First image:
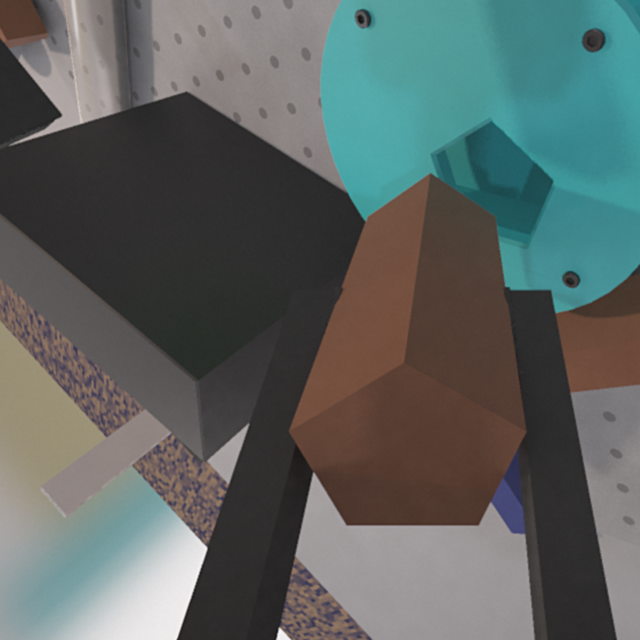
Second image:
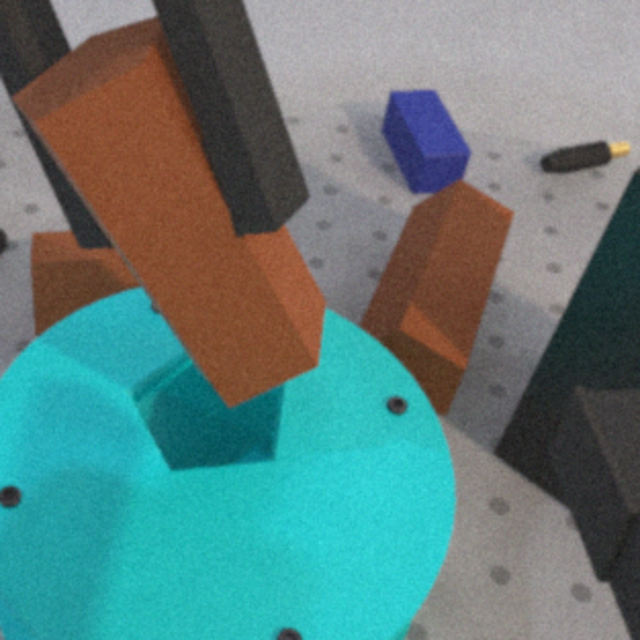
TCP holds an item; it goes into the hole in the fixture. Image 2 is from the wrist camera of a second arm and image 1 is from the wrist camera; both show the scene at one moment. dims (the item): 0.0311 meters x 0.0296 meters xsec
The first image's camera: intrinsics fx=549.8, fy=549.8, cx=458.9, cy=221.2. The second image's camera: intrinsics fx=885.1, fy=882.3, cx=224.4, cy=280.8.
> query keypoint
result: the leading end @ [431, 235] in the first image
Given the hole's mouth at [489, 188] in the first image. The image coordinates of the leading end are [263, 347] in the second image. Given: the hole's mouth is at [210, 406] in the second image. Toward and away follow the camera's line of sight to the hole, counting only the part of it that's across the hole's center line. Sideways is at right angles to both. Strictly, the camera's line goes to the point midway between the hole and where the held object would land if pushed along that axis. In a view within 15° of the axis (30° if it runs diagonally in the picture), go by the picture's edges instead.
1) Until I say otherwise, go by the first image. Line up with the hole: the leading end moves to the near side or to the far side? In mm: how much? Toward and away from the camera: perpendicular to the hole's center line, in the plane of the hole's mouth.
Near side, 10.5 mm
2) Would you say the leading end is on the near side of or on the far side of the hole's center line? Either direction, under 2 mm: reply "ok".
Far side
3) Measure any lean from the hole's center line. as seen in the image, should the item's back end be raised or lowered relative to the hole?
it should be raised.
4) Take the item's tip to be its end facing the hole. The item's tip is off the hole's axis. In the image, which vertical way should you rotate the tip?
Down
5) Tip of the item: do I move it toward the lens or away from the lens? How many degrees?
Toward the lens, 26°
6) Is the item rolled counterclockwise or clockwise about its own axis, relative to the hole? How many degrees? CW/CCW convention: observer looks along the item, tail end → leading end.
0°
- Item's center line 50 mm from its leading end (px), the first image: [418, 370]
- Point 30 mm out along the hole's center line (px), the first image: [423, 243]
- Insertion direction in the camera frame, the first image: [0.52, -0.44, 0.73]
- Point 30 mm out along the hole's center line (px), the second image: [219, 312]
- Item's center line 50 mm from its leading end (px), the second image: [143, 152]
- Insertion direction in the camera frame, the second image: [-0.07, 0.70, 0.71]
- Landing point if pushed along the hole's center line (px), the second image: [255, 395]
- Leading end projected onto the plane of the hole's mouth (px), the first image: [465, 207]
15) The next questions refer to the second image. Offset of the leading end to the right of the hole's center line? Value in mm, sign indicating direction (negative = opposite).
9.5
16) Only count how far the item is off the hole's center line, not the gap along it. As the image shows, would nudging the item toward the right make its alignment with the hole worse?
Yes
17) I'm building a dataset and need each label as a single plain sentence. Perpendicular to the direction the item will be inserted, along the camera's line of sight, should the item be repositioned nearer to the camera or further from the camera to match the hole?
It should be repositioned nearer to the camera.
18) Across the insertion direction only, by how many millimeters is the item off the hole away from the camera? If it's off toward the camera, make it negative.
+4.4 mm
